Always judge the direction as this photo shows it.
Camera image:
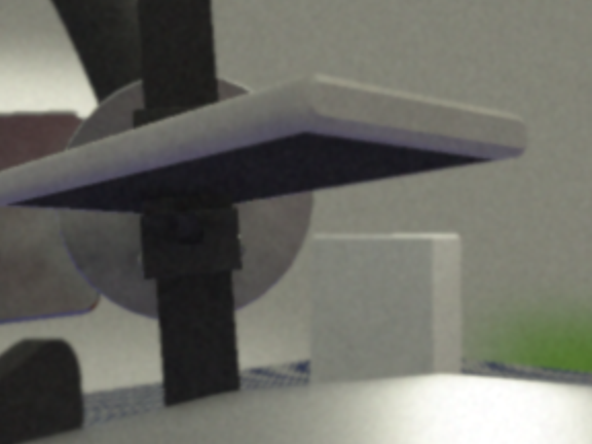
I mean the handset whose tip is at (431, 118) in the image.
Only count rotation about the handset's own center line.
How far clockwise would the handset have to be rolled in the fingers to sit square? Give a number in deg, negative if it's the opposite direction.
-6.6
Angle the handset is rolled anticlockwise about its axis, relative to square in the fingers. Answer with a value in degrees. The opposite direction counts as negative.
-6.6
